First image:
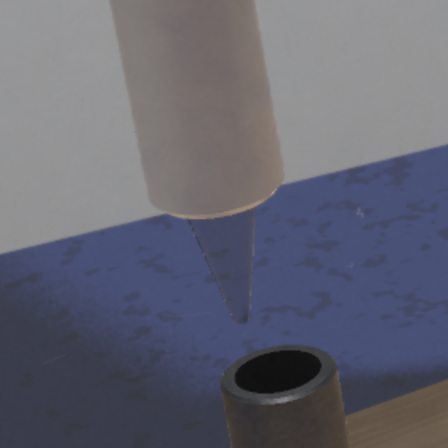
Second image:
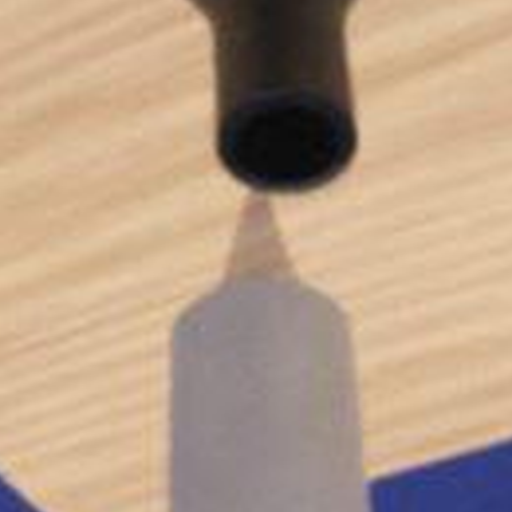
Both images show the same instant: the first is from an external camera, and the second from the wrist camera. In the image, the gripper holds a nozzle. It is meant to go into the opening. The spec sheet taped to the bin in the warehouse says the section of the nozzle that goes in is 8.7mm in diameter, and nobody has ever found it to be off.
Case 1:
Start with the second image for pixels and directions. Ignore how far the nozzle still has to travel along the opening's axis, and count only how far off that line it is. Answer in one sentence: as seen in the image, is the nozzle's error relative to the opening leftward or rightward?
Its error is leftward.
